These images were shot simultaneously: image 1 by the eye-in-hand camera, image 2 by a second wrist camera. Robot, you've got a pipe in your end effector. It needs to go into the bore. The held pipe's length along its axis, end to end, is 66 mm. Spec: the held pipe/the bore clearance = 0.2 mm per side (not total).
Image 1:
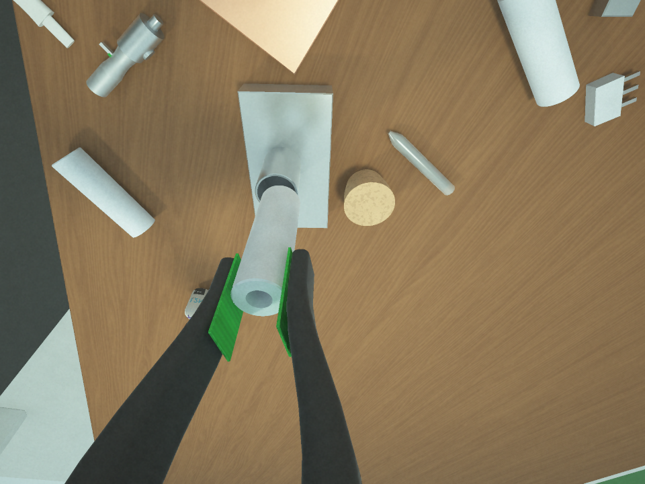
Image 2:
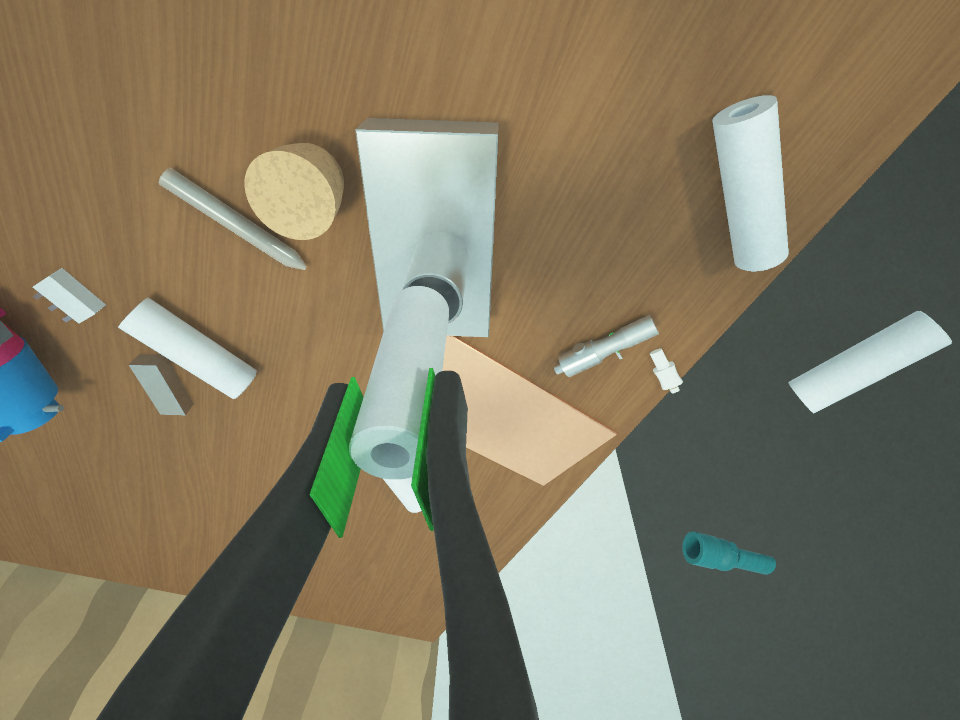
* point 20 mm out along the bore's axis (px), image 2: (424, 333)
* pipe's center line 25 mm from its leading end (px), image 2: (411, 354)
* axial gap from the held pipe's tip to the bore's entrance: 7.9 mm
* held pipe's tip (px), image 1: (280, 202)
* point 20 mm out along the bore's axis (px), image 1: (272, 214)
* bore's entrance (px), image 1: (276, 193)
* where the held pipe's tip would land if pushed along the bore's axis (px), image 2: (423, 299)
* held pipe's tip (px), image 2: (420, 311)
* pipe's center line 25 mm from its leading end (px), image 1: (274, 231)
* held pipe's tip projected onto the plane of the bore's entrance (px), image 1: (282, 195)
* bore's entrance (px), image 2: (431, 301)
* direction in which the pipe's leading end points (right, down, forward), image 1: [0.01, -0.63, 0.77]
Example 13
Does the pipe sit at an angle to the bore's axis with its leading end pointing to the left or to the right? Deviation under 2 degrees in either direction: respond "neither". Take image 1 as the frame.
neither
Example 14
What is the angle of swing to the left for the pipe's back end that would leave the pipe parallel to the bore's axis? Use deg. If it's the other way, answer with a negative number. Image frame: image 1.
-1.4
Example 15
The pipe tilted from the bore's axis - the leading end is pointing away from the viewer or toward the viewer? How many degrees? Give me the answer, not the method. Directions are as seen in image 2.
0.6 degrees away
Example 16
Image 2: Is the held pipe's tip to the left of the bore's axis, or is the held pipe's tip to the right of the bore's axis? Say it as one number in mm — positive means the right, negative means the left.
-3.1
